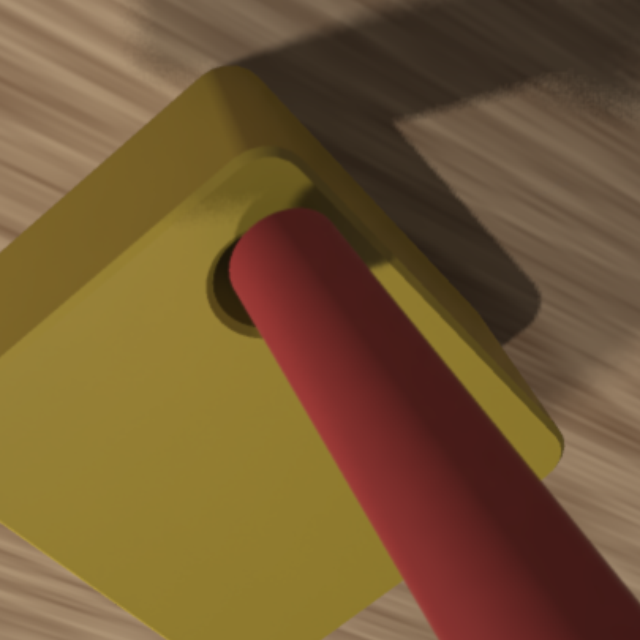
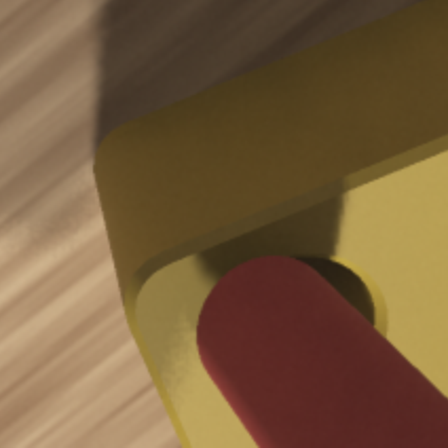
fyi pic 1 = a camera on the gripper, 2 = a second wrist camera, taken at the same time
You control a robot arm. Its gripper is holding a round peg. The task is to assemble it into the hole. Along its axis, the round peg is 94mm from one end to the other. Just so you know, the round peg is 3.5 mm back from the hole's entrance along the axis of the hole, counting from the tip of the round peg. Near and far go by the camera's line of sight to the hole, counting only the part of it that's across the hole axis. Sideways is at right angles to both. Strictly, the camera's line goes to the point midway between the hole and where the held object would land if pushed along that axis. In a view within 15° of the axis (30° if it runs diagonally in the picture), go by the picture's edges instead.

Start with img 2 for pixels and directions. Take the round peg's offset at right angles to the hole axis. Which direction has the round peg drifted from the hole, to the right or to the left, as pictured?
It has drifted to the left.

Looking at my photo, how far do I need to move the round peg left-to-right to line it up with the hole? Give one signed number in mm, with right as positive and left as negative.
+3.5 mm

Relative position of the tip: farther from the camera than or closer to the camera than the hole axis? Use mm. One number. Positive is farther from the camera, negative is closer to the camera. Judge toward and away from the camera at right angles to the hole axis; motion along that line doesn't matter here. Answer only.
-4.4

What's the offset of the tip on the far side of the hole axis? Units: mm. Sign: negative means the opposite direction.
-4.4

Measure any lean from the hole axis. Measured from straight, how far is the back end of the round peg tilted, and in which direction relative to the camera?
5°, toward the camera
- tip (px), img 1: [285, 259]
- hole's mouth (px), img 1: [272, 282]
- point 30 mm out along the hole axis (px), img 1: [328, 434]
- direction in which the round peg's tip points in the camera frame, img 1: [-0.30, -0.43, 0.85]
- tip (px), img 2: [267, 328]
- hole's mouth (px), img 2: [305, 329]
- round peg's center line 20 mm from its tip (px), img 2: [349, 425]
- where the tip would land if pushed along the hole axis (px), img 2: [259, 309]
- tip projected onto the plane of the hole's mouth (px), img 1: [279, 245]

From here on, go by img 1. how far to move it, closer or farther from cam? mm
farther, 4.9 mm

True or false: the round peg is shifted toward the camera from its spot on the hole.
True

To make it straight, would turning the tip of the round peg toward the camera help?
No
